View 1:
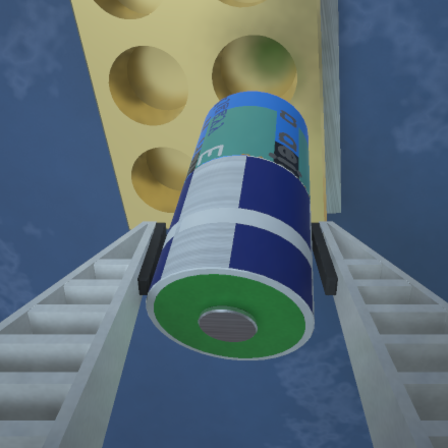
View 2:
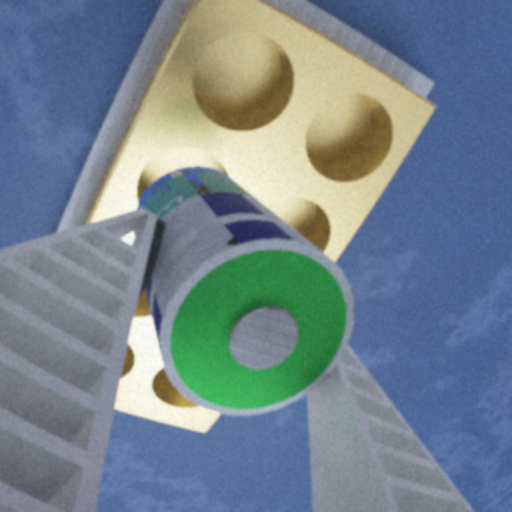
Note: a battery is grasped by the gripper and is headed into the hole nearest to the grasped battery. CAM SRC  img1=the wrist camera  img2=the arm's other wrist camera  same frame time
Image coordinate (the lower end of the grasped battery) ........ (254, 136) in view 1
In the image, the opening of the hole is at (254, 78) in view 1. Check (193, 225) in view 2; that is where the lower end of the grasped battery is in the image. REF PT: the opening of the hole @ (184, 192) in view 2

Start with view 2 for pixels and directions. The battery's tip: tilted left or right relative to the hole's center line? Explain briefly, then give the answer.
Tip at (193, 225)
50 mm back along its center line: (244, 306)
If it were straight, that would be at (208, 353)
The difference has a component of 39.3 px right
At about 5.48 px/mm, that's 39.3 / 5.48 = 7.2 mm
Its tail end leans asin(7.2 / 50) = 8° that way, so its tip points left
=> Left
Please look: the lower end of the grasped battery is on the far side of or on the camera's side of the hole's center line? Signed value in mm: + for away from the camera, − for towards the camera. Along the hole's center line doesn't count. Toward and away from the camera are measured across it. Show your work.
View 2: tip at (193, 225), hole at (184, 192)
View 1: tip at (254, 136), hole at (254, 78)
Let g be the gap along the axis, d the offset away from view 2's camera, and s the offset to the right in view 2
s ≈ 2.0 mm
In view 2 it looks 9.0 mm out along the axis: 0.43 g + 0.9 d - 0.01 s = 9.0
In view 1 it looks 16.8 mm out along the axis: 0.26 g - 0.55 d + 0.79 s = 16.8
Solving: g = 39.7 mm, d = -8.9 mm
=> -8.9
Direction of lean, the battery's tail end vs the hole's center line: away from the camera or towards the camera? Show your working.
Tip at (193, 225)
50 mm back along its center line: (244, 306)
If it were straight, that would be at (208, 353)
The difference has a component of 38.0 px towards the camera
At about 4.02 px/mm, that's 38.0 / 4.02 = 9.5 mm
Its tail end leans asin(9.5 / 50) = 11° that way, so its tip points away from the camera
=> Towards
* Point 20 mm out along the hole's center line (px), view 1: (249, 93)
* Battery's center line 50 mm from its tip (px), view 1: (235, 272)
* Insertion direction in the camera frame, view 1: [0.12, -0.40, 0.91]
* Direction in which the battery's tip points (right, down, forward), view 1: [0.12, -0.60, 0.79]
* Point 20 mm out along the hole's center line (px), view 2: (186, 219)
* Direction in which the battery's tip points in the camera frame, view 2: [-0.26, -0.19, 0.95]
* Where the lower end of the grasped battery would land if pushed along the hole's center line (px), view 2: (187, 169)
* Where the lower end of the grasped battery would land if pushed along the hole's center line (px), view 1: (263, 99)
